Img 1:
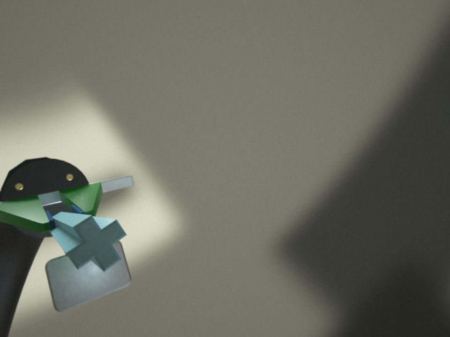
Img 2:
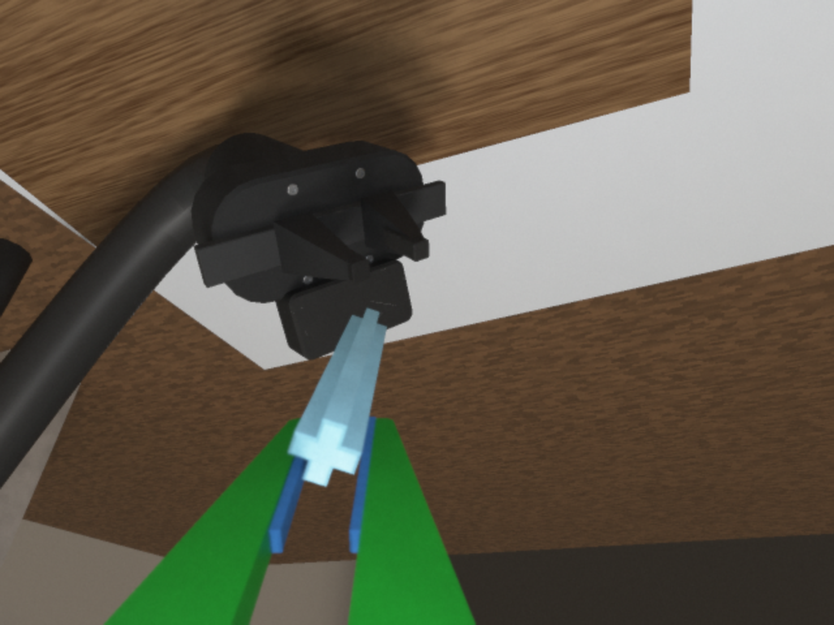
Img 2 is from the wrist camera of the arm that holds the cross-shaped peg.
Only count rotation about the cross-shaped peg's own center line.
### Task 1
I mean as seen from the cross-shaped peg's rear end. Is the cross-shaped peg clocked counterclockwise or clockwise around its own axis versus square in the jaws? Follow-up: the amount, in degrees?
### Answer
19.5° clockwise
